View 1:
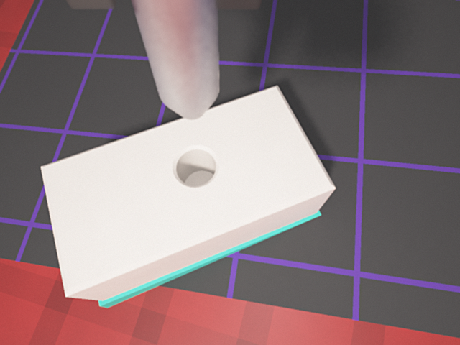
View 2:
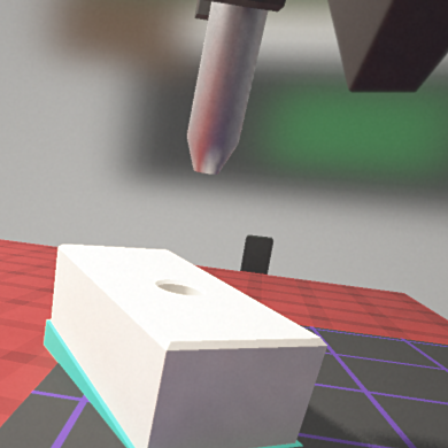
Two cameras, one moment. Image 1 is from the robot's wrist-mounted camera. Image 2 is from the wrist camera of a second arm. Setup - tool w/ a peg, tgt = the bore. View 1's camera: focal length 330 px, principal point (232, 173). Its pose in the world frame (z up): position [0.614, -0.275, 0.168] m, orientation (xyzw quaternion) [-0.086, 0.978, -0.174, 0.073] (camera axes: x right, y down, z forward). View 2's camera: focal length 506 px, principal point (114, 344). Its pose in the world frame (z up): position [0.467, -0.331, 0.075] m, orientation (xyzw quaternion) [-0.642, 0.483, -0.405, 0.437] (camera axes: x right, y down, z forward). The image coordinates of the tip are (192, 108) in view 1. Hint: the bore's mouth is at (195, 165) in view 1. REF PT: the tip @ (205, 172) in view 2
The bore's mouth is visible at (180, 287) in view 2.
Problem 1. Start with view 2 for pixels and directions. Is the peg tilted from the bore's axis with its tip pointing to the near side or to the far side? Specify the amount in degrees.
2 deg to the far side
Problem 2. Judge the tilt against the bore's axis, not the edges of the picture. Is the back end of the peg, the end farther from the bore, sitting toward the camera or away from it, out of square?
Toward the camera
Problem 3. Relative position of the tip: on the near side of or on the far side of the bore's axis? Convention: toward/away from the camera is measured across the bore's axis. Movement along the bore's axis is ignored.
Near side
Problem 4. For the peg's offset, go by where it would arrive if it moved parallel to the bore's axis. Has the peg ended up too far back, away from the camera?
No
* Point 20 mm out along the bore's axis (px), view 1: (189, 142)
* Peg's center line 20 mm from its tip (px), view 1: (185, 61)
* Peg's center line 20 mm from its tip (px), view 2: (219, 106)
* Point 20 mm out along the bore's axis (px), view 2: (191, 233)
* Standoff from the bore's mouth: 41.0 mm
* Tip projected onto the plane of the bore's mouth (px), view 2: (182, 290)
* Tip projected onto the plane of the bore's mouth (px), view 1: (204, 165)
